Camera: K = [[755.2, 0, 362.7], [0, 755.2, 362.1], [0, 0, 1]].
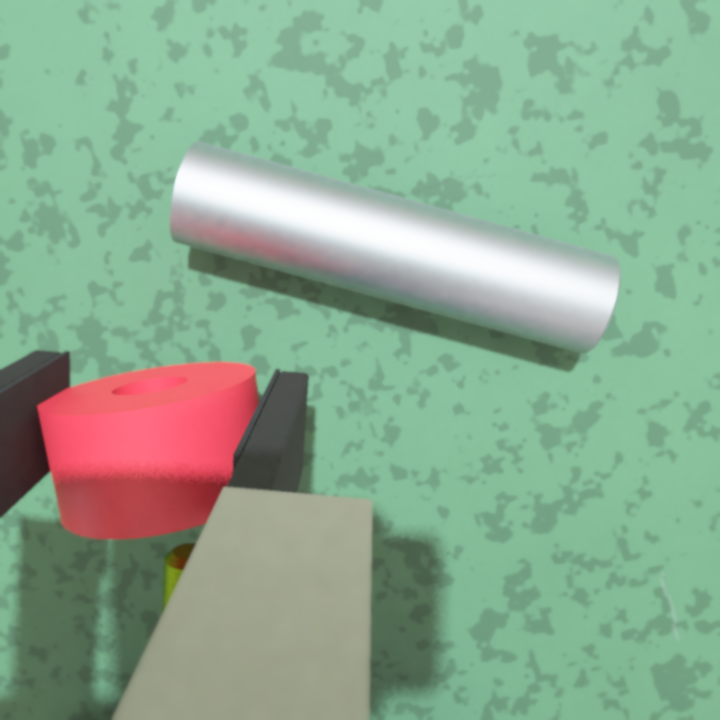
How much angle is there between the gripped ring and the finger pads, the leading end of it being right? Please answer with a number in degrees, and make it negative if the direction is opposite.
12

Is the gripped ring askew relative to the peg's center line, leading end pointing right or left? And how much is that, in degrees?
right, 11°

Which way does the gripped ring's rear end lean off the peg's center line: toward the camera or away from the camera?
away

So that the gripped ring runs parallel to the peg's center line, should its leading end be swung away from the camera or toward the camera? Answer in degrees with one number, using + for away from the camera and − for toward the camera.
3

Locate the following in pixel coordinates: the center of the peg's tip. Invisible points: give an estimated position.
[191, 550]

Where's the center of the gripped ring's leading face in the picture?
[169, 495]

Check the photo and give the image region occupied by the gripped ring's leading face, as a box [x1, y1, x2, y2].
[61, 461, 271, 539]

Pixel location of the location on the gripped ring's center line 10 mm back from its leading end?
[159, 439]

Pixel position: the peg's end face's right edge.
[210, 550]

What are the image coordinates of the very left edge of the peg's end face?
[172, 551]

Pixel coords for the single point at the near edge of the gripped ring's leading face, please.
[164, 534]

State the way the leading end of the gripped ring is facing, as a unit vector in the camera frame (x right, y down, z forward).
[0.12, 0.97, 0.19]

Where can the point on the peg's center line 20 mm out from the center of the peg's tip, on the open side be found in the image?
[196, 440]

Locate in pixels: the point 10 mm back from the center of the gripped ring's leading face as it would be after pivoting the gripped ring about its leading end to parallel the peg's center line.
[171, 439]

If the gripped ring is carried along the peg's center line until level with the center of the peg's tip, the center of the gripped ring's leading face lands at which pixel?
[167, 549]
